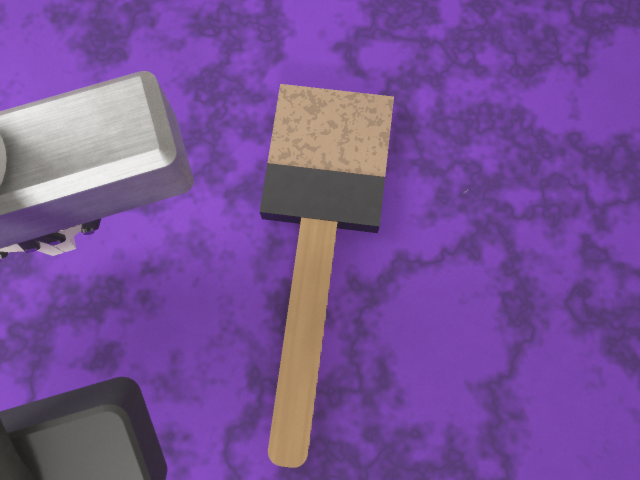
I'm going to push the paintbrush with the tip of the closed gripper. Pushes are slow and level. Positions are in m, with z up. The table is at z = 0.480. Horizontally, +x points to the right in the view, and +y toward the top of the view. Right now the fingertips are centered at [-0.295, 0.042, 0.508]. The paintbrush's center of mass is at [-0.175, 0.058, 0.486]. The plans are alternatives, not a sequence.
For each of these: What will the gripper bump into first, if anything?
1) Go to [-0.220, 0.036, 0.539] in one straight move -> Nothing
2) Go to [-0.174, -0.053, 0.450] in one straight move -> The table
